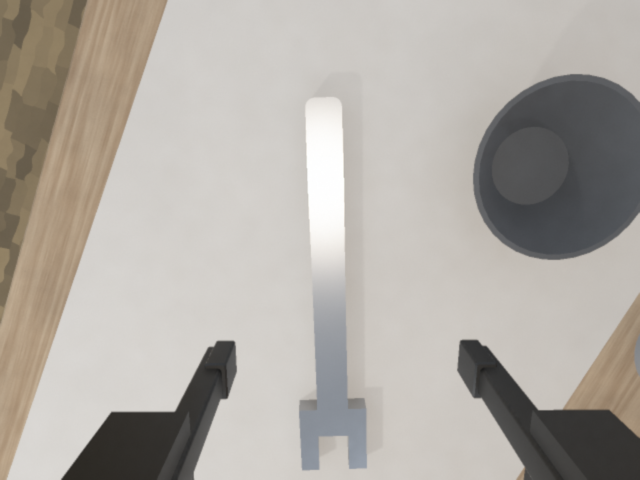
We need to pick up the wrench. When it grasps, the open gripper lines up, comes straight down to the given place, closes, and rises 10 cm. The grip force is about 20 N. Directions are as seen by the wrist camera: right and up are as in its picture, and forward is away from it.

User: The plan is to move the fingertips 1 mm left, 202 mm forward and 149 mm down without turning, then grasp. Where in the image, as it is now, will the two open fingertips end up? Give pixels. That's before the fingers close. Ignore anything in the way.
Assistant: (283, 473) and (376, 473)

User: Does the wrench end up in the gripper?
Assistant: No.

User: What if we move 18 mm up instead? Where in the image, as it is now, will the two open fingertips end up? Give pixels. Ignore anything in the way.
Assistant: (236, 302) and (457, 301)

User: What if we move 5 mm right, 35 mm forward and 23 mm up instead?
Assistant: (263, 279) and (442, 278)
